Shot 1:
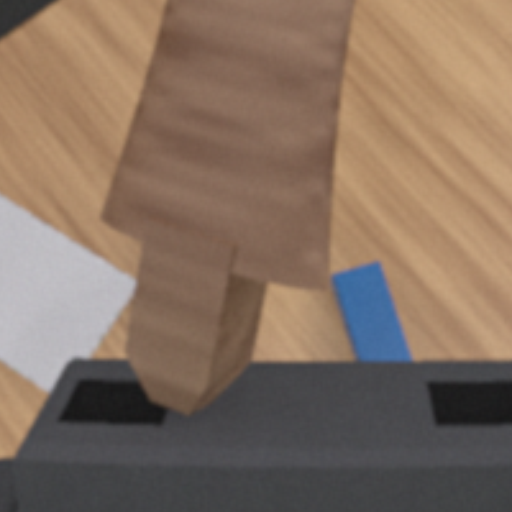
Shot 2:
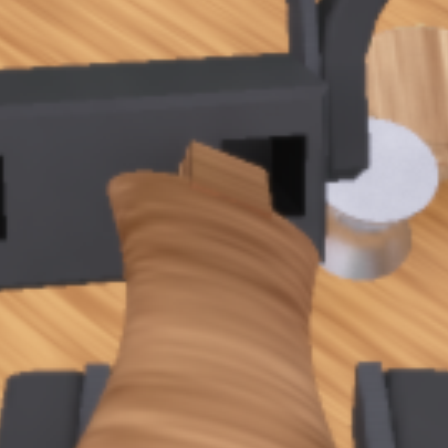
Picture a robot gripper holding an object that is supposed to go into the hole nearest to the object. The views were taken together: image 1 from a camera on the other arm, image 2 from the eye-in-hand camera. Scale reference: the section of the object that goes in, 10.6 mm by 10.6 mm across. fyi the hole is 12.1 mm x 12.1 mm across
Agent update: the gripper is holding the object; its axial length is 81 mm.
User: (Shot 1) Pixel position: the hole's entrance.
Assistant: [118, 401]
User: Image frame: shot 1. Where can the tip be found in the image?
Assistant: [181, 401]
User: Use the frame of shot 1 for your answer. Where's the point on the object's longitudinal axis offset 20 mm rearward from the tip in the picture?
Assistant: [212, 234]
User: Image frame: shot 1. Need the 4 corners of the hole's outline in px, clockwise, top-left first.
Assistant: [79, 378], [177, 381], [163, 425], [56, 422]
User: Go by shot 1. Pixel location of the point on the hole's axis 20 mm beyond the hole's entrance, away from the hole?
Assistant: [107, 235]
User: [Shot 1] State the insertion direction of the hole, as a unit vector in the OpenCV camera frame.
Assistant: [0.00, 0.97, 0.24]
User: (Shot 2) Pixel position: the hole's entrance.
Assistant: [264, 179]
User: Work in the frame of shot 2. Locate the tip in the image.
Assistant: [212, 174]
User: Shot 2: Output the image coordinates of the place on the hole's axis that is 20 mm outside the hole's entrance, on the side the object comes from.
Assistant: [304, 227]
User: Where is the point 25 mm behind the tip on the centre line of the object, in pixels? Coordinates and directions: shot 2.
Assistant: [215, 248]
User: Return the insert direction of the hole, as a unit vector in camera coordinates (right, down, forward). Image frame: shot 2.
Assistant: [-0.20, -0.20, 0.96]
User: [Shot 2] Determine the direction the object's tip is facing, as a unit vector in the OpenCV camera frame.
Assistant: [0.00, -0.26, 0.97]
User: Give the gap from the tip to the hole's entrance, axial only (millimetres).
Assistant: 0.8
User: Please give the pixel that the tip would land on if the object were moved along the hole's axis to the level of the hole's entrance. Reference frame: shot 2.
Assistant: [210, 172]
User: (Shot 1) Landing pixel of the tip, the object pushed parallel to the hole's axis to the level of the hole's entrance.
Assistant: [181, 408]
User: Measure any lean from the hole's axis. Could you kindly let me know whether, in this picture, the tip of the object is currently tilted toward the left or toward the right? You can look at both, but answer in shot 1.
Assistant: The tip is tilted toward the left.
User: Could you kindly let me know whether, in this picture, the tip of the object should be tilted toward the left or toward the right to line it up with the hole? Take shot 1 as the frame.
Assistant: The tip should be tilted toward the right.
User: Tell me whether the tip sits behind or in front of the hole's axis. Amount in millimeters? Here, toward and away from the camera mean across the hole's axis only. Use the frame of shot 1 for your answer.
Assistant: 2.9 mm in front
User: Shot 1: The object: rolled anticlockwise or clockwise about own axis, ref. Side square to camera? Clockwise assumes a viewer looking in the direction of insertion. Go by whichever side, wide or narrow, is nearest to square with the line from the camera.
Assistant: clockwise
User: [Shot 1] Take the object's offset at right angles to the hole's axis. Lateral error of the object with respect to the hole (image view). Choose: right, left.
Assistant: Right
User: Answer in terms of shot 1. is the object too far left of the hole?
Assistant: no
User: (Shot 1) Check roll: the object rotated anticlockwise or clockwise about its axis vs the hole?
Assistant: clockwise
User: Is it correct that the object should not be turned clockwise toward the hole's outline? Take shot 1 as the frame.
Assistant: Yes
